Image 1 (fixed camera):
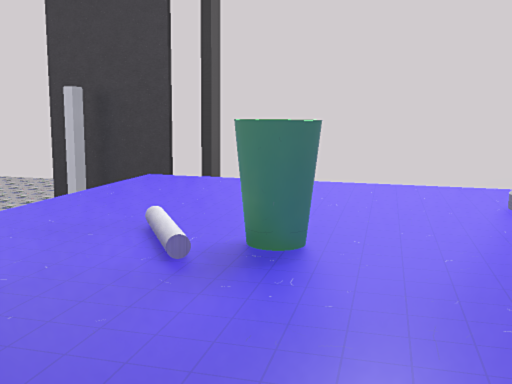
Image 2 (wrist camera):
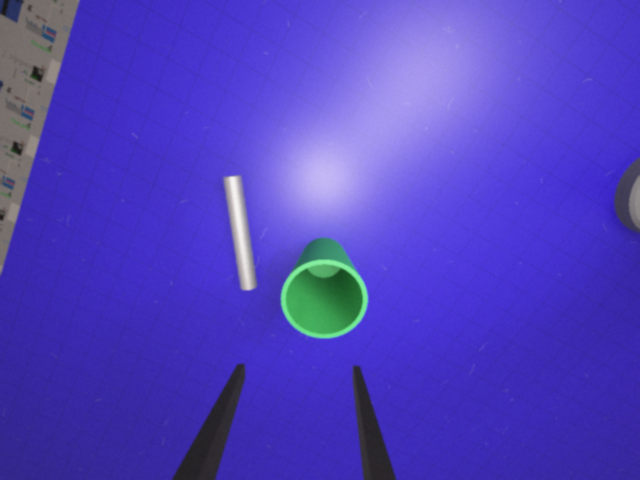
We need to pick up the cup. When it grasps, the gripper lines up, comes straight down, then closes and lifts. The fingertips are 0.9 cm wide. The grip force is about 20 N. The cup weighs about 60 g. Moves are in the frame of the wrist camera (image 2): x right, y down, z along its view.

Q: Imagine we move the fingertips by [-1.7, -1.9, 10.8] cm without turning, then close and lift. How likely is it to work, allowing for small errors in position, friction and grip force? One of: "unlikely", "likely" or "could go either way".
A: likely

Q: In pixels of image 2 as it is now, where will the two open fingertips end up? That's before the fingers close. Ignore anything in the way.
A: [255, 294] and [319, 295]

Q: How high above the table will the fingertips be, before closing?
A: 8.9 cm
